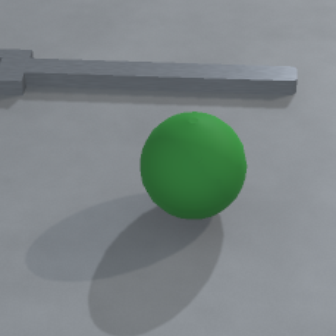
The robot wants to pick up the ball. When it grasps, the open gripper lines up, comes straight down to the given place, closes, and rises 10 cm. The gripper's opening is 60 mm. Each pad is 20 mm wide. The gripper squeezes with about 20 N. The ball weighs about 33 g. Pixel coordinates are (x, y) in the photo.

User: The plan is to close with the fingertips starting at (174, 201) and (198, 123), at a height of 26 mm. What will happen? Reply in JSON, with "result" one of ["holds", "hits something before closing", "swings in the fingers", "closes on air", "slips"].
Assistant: {"result": "holds"}
